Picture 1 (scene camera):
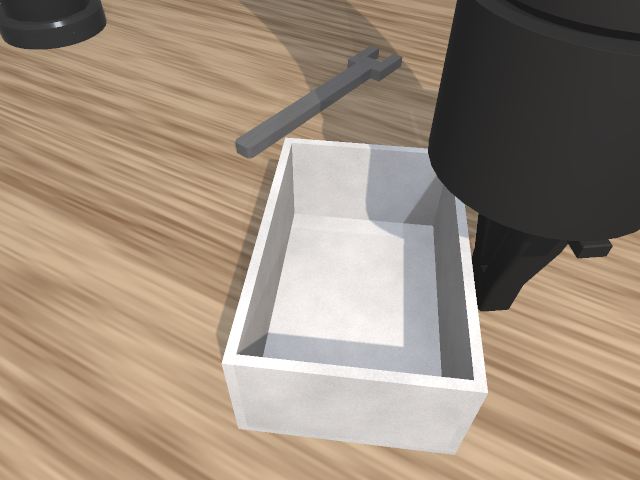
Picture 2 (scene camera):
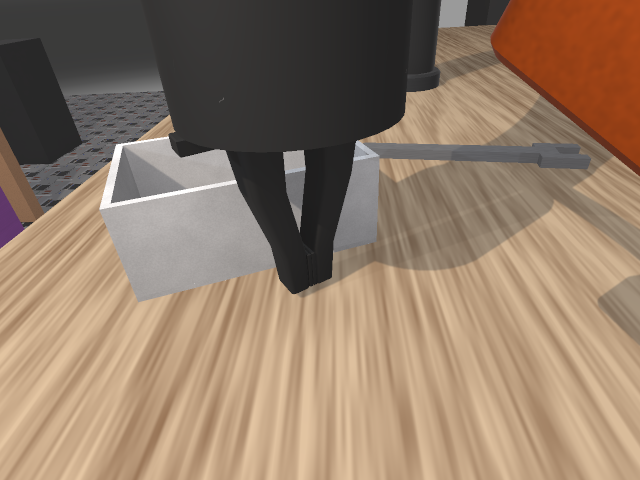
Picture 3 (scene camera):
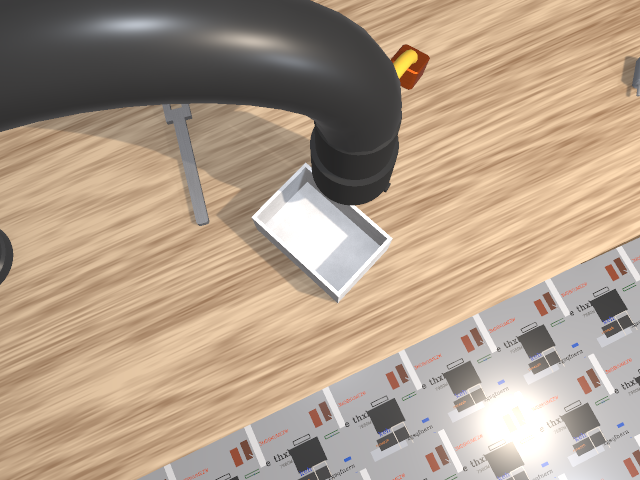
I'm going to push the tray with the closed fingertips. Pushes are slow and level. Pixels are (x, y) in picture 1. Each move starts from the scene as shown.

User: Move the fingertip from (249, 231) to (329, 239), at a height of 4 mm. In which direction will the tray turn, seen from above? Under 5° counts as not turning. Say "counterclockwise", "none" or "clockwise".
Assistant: clockwise

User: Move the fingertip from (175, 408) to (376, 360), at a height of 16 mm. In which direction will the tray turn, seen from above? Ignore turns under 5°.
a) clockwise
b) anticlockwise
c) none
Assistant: b
